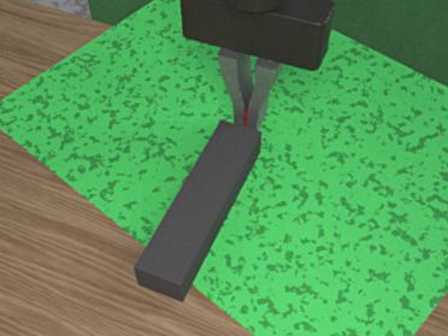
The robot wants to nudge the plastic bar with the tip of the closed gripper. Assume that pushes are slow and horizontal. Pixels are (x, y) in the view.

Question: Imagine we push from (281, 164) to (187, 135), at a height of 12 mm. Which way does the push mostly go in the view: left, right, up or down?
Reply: left

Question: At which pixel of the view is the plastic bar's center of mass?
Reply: (203, 204)

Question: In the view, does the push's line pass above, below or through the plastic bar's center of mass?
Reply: Above it

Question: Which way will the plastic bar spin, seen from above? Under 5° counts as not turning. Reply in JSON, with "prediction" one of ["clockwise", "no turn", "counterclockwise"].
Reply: {"prediction": "counterclockwise"}
